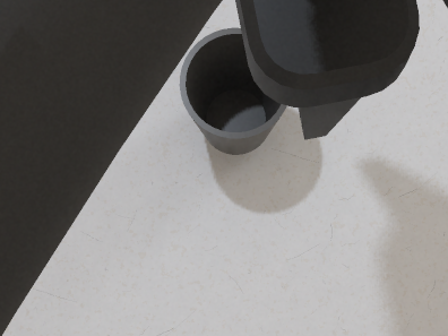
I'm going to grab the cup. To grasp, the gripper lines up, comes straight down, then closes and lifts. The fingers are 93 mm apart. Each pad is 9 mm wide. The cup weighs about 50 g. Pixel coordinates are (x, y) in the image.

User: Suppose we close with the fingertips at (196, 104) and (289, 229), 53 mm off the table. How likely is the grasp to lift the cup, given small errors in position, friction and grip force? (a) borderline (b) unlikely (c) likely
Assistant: b
